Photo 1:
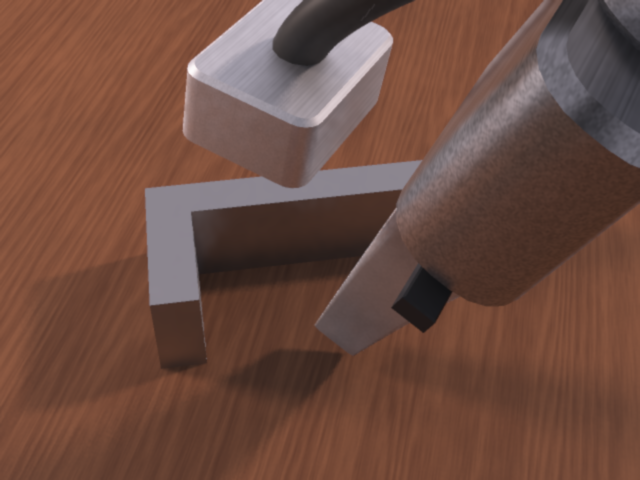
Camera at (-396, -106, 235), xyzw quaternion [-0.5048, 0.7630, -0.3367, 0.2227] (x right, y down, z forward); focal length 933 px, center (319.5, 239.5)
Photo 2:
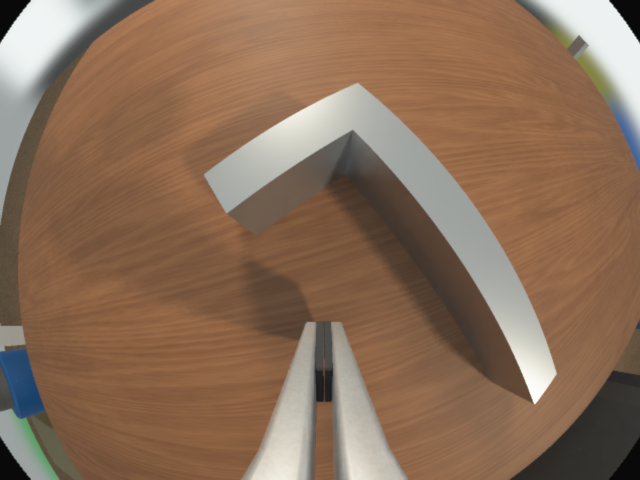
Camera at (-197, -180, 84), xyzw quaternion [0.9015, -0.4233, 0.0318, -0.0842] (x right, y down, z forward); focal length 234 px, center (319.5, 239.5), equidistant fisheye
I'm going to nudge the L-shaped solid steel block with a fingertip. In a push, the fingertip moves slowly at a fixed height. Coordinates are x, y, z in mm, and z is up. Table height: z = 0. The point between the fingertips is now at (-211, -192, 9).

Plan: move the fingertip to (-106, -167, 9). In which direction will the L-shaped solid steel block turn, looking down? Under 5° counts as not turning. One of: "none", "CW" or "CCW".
CW
